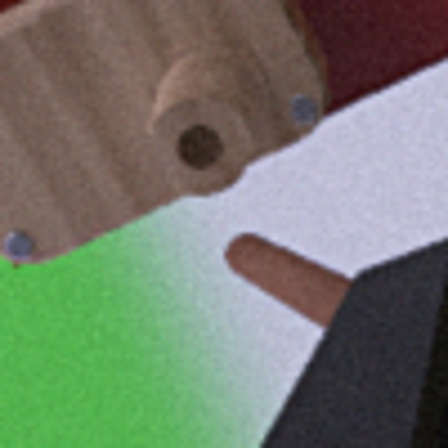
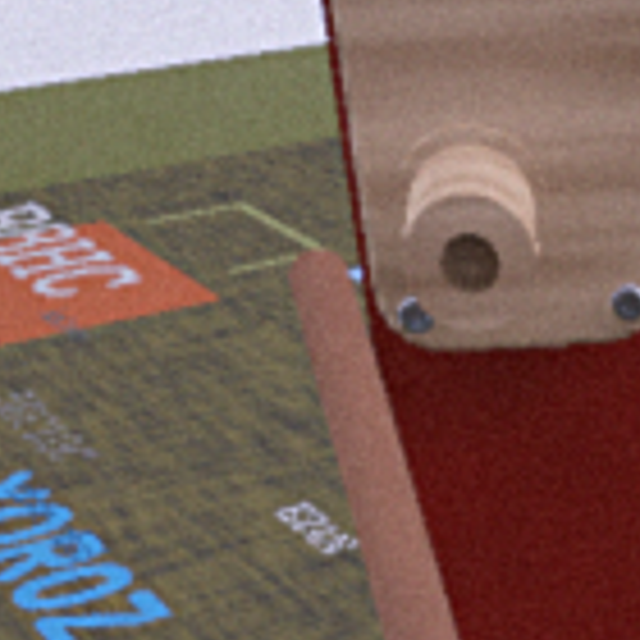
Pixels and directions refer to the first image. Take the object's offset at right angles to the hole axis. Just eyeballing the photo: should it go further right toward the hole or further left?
It should go further left.
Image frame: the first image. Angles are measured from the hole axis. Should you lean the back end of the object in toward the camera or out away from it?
away
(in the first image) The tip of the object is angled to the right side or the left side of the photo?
It is angled to the left side.
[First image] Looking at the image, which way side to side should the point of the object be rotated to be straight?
Right
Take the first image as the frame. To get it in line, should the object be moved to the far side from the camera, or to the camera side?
To the camera side, 15 mm.
